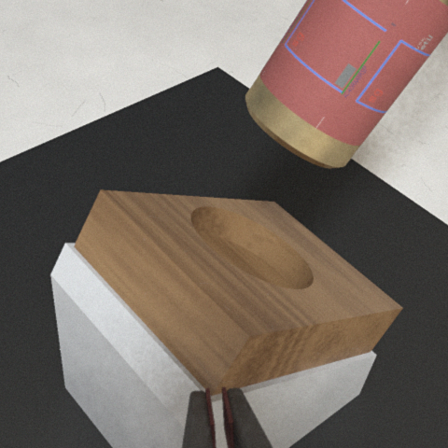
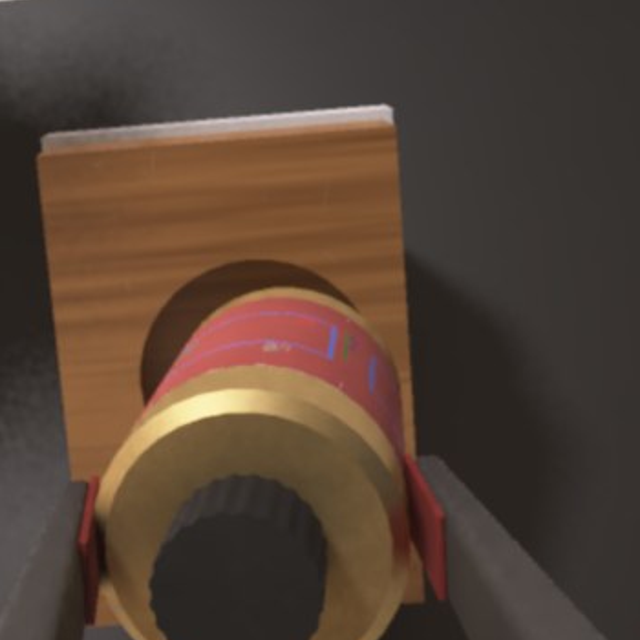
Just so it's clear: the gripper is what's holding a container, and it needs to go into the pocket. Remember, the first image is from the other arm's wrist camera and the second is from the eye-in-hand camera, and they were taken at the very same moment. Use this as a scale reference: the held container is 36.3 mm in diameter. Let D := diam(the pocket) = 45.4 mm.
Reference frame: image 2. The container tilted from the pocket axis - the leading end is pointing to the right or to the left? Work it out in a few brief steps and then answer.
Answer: Leading end at (287, 396)
50 mm back along its center line: (259, 504)
If it were straight, that would be at (304, 507)
The difference has a component of 45.2 px to the left
At about 8.14 px/mm, that's 45.2 / 8.14 = 5.6 mm
Its rear end leans asin(5.6 / 50) = 6° that way, so its leading end points to the right
=> Right
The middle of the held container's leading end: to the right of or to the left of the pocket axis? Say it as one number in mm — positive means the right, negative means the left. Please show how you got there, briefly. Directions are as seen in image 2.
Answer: Leading end at (287, 396), pocket at (258, 376)
Gap along the axis ≈ 38.3 mm
Pushed straight in, it lands at (278, 341)
Its miss has a component of 20.1 px to the right
Scale that way ≈ 5.26 px/mm
Offset = 20.1 / 5.26 = 3.8 mm
=> 3.8
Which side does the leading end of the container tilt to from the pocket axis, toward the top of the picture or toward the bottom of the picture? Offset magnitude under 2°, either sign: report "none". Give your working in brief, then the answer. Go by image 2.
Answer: Leading end at (287, 396)
50 mm back along its center line: (259, 504)
If it were straight, that would be at (304, 507)
The difference has a component of 2.1 px toward the top of the picture
At about 7.75 px/mm, that's 2.1 / 7.75 = 0.3 mm
Its rear end leans asin(0.3 / 50) = 0° that way
=> none
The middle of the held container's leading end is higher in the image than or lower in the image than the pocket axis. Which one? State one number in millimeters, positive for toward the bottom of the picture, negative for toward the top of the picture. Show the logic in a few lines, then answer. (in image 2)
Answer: Leading end at (287, 396), pocket at (258, 376)
Gap along the axis ≈ 38.3 mm
Pushed straight in, it lands at (278, 341)
Its miss has a component of 35.0 px toward the top of the picture
Scale that way ≈ 5.11 px/mm
Offset = 35.0 / 5.11 = 6.8 mm
=> -6.8
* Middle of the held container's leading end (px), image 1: (292, 134)
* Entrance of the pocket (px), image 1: (253, 246)
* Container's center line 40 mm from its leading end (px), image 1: (376, 15)
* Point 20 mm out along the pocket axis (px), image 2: (260, 405)
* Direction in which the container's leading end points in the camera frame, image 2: [0.12, -0.17, 0.98]
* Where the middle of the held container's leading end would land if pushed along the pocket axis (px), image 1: (232, 238)
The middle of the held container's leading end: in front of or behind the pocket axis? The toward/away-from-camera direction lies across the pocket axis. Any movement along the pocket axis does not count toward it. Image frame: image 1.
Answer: In front
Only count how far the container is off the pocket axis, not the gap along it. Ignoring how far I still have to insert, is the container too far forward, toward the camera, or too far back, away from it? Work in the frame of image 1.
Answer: It's too far forward.
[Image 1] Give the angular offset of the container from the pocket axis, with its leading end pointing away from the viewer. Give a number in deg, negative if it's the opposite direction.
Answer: 4
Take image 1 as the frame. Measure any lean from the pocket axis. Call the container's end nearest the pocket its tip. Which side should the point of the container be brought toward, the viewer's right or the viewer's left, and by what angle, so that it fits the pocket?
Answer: The viewer's right, 5°
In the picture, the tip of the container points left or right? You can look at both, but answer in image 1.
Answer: left
